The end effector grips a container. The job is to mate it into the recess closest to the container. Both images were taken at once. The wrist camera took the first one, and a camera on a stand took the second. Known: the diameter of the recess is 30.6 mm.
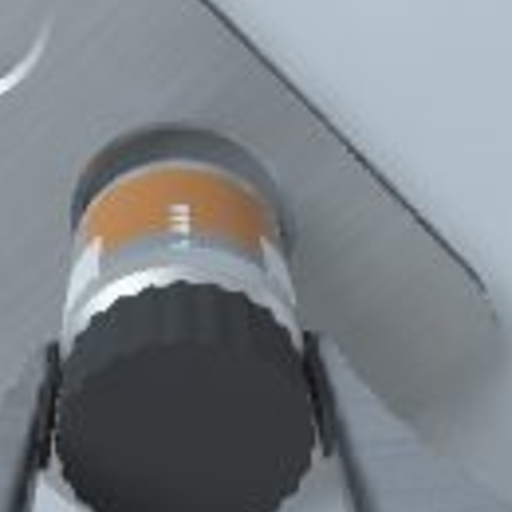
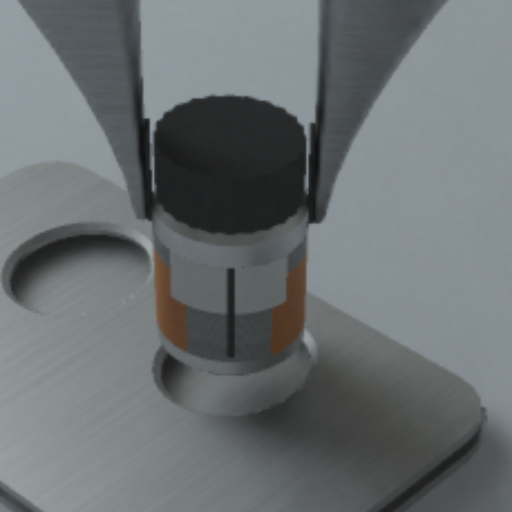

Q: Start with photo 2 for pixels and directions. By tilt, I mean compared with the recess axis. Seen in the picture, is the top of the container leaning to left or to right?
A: right
